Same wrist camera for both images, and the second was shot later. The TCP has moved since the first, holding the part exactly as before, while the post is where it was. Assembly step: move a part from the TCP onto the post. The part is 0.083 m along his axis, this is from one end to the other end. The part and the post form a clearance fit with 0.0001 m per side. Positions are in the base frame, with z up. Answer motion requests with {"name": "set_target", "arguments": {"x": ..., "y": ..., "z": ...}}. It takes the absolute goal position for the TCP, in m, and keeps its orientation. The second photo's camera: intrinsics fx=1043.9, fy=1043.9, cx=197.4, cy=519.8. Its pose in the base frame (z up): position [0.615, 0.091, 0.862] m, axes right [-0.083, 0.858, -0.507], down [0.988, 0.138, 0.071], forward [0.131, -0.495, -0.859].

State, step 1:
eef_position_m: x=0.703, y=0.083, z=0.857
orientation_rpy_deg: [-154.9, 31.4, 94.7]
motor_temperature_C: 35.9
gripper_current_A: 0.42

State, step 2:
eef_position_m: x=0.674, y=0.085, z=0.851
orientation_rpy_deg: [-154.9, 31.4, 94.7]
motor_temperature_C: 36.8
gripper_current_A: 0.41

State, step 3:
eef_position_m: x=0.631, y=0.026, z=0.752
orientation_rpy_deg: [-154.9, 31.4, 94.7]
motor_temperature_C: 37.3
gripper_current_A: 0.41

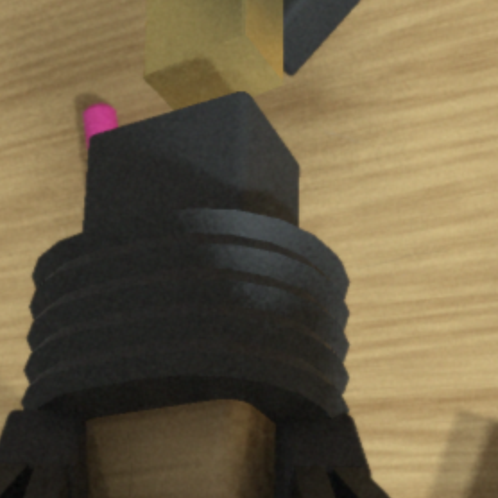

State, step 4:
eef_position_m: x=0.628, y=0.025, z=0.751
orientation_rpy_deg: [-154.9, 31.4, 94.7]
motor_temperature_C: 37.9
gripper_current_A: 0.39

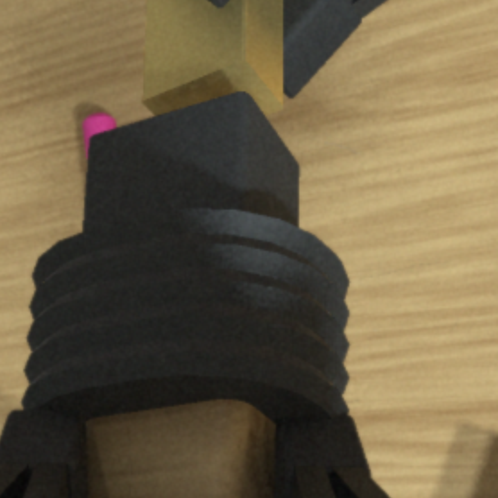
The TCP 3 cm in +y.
{"name": "set_target", "arguments": {"x": 0.628, "y": 0.055, "z": 0.751}}
